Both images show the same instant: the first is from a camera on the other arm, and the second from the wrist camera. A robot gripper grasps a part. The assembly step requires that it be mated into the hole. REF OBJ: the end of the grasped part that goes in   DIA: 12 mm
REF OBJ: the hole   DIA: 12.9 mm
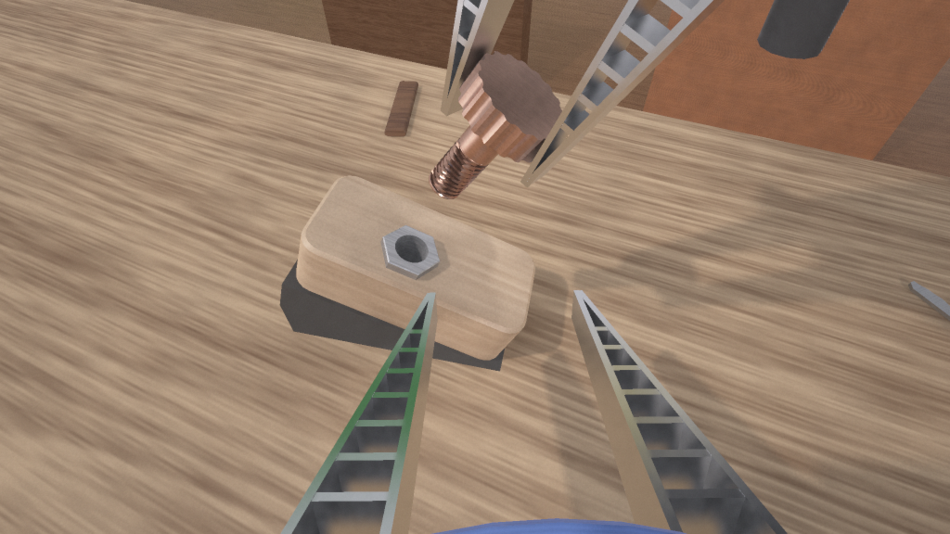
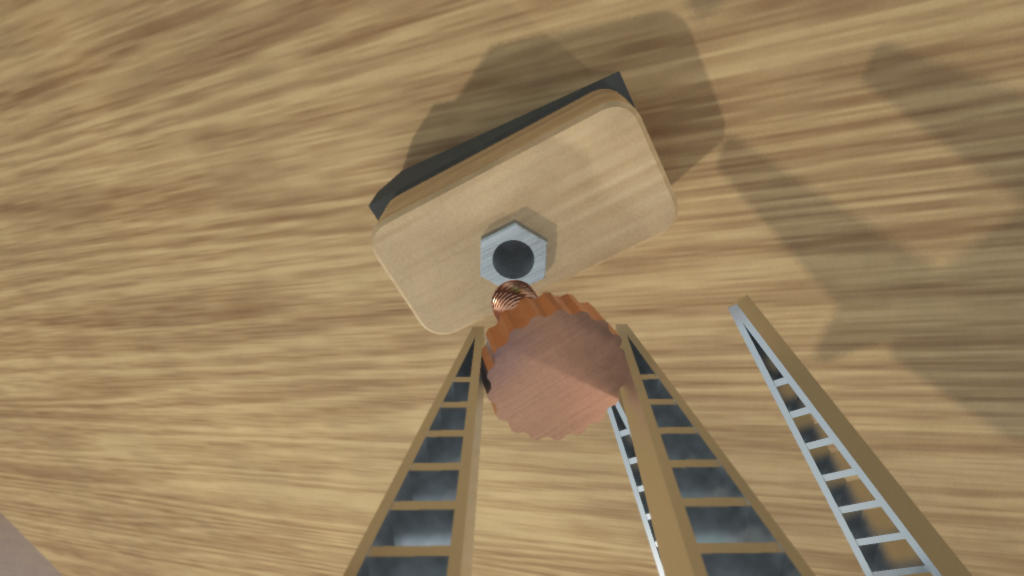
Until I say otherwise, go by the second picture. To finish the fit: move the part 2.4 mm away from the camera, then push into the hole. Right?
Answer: Not yet. Tilt the part's rear end 13° left and 4° away from the camera, pivoting on its leading end. Then make that move, and slide it straight in.
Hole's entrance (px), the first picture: (411, 248)
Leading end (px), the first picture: (443, 184)
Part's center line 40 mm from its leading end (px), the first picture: (519, 100)
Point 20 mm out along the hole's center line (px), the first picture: (427, 214)
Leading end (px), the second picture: (513, 300)
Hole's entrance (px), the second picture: (513, 259)
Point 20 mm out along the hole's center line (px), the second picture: (513, 287)
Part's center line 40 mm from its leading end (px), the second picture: (556, 372)
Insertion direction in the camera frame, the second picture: [0.01, -0.42, 0.91]
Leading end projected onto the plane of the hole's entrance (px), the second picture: (513, 252)
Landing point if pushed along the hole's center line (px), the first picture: (416, 245)
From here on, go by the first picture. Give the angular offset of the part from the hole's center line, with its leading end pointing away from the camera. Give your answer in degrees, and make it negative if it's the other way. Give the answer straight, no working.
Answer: 2
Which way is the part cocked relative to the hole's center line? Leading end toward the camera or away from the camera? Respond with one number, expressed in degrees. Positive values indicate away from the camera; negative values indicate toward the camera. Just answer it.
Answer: 2
